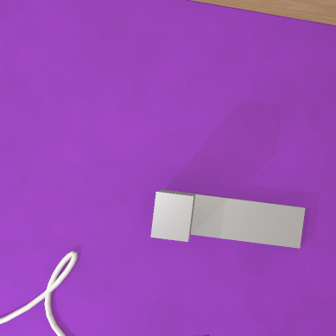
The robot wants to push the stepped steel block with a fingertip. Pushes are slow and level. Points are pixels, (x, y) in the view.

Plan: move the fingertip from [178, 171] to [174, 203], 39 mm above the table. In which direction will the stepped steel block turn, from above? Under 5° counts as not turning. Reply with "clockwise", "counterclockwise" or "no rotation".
counterclockwise

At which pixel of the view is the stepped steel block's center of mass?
[203, 216]
